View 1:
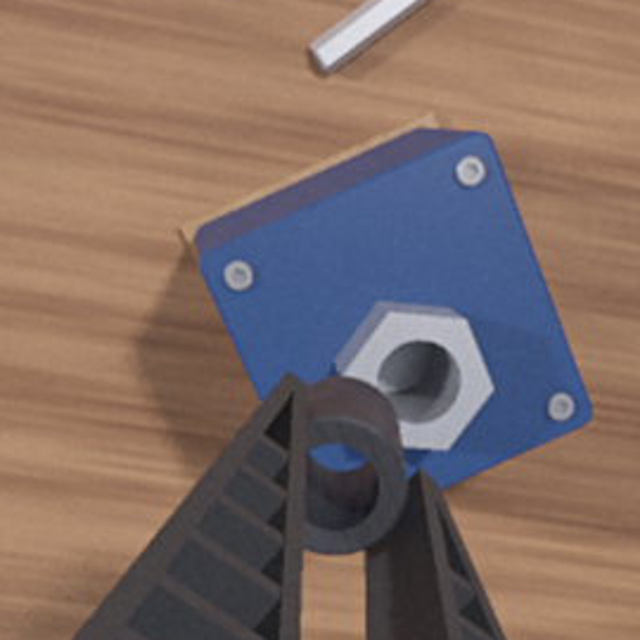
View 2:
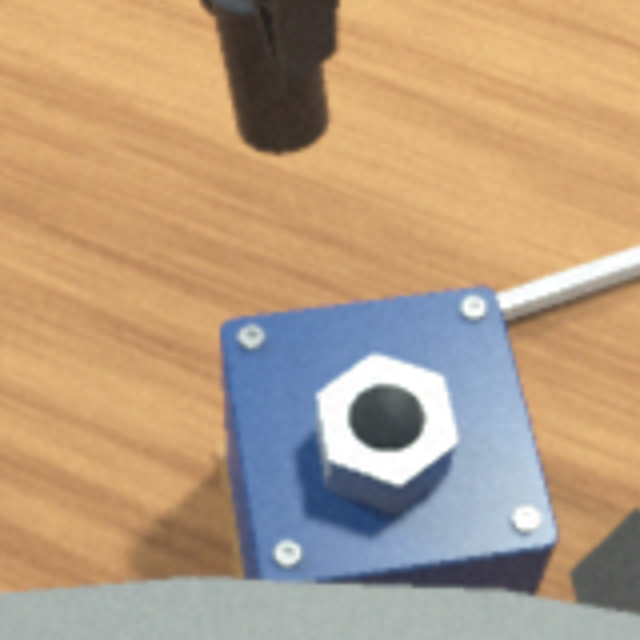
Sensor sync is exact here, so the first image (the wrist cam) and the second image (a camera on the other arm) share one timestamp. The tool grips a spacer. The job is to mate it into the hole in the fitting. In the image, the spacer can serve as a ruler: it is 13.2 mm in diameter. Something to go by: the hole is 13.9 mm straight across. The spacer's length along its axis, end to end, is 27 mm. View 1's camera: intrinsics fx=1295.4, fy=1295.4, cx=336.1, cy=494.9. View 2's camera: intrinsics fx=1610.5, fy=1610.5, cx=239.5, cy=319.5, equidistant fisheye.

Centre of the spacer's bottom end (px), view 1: (341, 434)
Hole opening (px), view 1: (418, 382)
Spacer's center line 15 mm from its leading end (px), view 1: (338, 462)
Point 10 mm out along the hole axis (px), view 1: (430, 395)
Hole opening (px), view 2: (386, 417)
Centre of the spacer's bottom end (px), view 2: (283, 120)
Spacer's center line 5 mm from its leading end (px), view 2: (278, 95)
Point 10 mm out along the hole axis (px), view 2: (390, 388)
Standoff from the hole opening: 64.1 mm
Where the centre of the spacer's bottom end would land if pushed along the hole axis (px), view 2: (281, 353)
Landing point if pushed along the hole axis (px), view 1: (292, 337)
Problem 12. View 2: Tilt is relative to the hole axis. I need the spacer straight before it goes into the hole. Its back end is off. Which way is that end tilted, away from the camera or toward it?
Away from the camera.
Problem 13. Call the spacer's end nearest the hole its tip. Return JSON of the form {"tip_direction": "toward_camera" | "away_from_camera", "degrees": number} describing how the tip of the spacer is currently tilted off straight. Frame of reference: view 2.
{"tip_direction": "toward_camera", "degrees": 4.9}
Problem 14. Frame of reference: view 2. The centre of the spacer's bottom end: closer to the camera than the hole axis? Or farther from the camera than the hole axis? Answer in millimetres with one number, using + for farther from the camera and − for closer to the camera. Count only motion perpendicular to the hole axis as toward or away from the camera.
11.2
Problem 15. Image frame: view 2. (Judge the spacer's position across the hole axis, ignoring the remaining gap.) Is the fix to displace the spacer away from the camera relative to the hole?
No
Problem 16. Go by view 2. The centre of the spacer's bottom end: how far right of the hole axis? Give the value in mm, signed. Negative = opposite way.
-18.8
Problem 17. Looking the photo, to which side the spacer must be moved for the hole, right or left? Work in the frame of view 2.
Right
